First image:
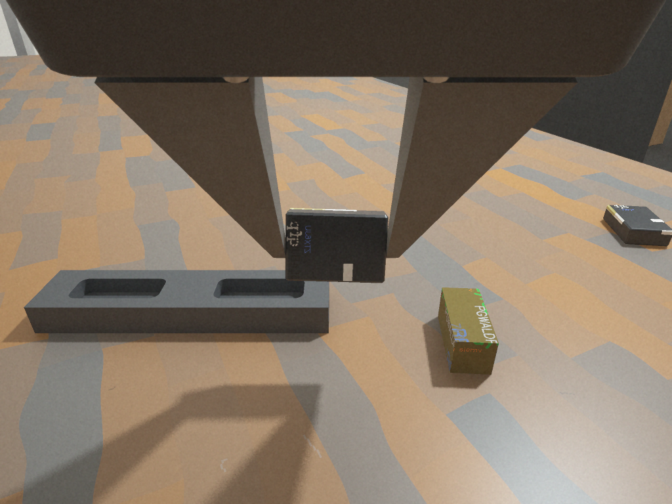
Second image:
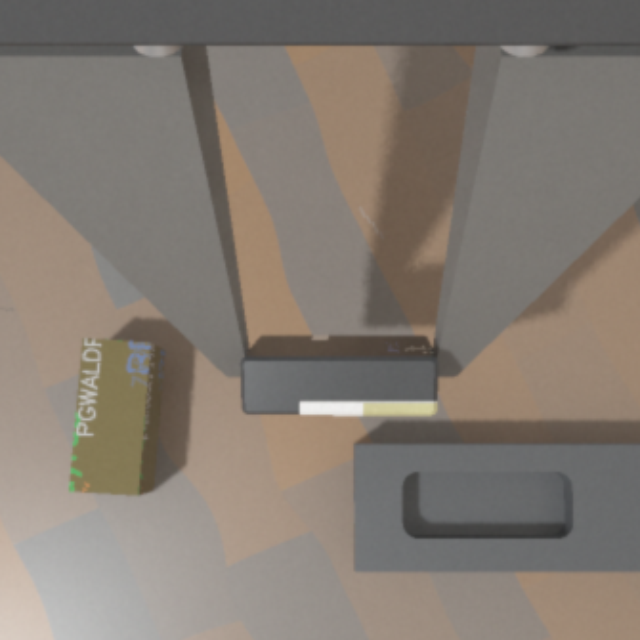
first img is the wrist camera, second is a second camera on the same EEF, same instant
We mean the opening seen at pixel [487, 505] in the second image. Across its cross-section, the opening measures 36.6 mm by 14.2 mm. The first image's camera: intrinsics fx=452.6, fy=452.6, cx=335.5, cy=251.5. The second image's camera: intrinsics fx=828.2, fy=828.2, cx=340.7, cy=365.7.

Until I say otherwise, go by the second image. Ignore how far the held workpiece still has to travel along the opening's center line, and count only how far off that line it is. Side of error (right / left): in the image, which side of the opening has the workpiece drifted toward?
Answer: Left

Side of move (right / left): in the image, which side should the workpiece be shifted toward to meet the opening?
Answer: Right

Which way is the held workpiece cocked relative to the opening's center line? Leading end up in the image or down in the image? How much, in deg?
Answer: 16° up

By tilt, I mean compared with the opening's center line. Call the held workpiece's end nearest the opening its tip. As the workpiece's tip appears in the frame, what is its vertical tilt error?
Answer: Tip tilted up

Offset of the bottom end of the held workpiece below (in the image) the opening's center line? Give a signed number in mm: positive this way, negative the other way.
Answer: -28.9

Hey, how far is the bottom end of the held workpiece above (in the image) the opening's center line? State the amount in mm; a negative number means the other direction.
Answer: 28.9
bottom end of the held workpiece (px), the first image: [334, 278]
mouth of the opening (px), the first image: [259, 288]
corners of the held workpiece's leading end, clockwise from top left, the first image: [289, 273], [380, 275], [382, 283], [287, 280]
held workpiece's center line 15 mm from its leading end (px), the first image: [336, 233]
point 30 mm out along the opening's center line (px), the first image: [253, 222]
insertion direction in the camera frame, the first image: [0.00, 0.87, 0.50]
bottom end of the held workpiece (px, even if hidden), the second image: [343, 360]
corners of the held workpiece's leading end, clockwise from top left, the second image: [261, 338], [425, 338], [424, 382], [262, 382]
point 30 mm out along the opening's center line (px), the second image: [517, 518]
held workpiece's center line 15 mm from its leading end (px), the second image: [340, 377]
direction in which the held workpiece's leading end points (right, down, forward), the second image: [0.03, -0.20, 0.98]
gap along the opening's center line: 24.0 mm
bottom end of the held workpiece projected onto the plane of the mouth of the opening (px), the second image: [342, 370]
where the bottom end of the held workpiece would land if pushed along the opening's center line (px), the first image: [335, 334]
